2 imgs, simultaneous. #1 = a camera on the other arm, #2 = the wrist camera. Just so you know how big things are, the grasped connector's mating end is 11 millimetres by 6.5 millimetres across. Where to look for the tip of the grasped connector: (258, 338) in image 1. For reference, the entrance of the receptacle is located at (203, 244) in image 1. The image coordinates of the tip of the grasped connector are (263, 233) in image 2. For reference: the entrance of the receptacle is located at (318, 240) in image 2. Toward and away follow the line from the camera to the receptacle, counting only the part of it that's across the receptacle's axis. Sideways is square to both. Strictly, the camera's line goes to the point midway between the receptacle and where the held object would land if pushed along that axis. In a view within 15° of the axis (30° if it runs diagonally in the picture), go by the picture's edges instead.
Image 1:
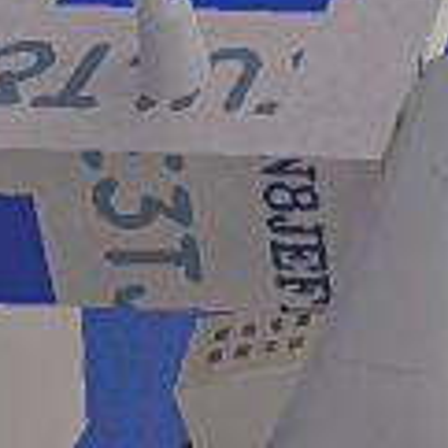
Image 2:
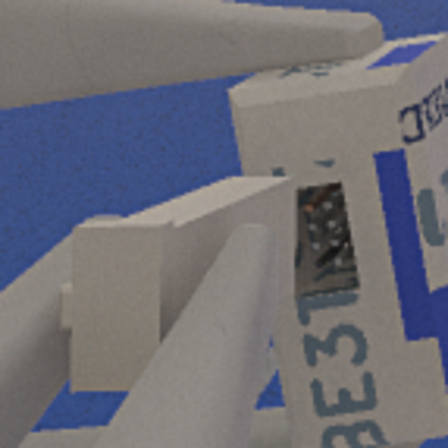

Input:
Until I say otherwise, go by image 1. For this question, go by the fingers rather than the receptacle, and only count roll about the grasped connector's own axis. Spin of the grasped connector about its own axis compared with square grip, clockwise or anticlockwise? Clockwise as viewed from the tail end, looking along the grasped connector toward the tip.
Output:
anticlockwise

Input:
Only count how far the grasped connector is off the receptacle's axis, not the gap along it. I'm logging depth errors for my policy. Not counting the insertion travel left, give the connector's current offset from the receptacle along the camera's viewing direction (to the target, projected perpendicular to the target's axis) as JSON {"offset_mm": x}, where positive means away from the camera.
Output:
{"offset_mm": -3.4}

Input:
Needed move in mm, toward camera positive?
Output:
-3.4 mm

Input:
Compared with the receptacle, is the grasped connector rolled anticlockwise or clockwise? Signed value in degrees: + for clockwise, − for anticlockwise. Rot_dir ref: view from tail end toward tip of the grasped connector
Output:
7

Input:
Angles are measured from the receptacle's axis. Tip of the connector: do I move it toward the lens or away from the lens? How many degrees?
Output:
Toward the lens, 5°

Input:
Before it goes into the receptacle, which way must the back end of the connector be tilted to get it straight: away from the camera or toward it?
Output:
The back end must be tilted 5° away from the camera.

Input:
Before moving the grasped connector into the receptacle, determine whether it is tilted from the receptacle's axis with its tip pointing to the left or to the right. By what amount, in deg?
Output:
7° left

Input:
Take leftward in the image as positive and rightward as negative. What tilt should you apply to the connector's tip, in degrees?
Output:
-7°
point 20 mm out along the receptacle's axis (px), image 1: (235, 430)
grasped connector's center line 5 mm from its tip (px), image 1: (275, 385)
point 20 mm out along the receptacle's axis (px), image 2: (231, 326)
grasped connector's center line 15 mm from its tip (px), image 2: (183, 274)
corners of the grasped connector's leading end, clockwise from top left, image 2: (230, 176), (296, 175), (296, 291), (230, 292)
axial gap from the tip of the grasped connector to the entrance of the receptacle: 7.6 mm
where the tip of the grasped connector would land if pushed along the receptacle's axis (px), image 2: (294, 206)
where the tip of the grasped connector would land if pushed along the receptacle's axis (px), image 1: (247, 264)

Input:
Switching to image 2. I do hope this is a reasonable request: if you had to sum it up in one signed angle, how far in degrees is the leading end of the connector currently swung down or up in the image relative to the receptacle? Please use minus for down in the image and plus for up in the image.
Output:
-8°

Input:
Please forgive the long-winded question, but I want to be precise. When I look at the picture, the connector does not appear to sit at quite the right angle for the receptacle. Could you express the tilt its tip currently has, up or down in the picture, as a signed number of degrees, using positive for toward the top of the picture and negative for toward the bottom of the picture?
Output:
-8°
